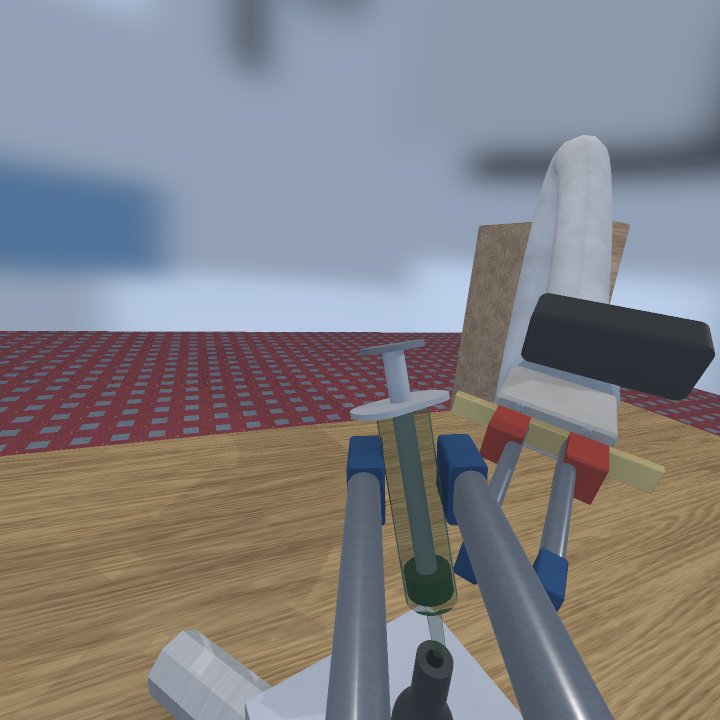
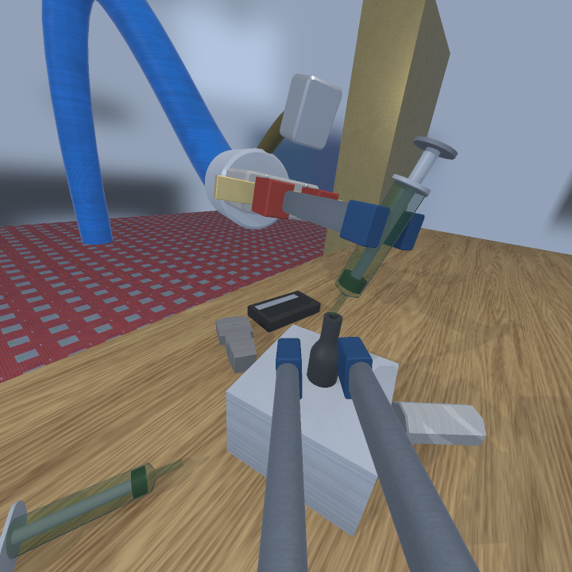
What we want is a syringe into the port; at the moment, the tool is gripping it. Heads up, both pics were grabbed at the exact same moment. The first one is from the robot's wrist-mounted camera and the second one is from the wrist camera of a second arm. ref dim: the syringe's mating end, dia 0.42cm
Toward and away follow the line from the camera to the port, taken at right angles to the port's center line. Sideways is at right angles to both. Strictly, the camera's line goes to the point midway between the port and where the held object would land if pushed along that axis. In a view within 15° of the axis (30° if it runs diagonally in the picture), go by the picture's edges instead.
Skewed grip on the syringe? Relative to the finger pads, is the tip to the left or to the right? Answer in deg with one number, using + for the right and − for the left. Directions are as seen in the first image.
8
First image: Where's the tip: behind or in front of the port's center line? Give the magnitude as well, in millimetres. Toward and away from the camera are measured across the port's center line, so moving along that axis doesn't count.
0 mm
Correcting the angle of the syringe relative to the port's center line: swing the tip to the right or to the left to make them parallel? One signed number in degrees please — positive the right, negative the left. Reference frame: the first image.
-17
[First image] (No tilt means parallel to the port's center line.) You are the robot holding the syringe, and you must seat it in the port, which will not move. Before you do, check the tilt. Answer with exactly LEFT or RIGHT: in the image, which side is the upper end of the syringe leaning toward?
LEFT
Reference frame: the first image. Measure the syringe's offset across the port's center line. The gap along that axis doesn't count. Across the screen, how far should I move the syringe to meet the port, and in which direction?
1 mm to the left
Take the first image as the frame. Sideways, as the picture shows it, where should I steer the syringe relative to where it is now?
Further left
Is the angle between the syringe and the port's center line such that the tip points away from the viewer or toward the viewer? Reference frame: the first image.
toward
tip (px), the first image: (440, 652)
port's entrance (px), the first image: (434, 658)
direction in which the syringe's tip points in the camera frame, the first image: [0.16, 0.99, 0.06]
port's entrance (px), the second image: (333, 316)
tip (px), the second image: (332, 314)
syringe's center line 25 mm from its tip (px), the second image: (356, 275)
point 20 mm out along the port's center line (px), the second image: (339, 283)
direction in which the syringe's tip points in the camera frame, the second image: [-0.39, 0.81, 0.43]
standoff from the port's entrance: 2 mm
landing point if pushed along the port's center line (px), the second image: (331, 317)
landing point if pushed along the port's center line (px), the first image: (439, 658)
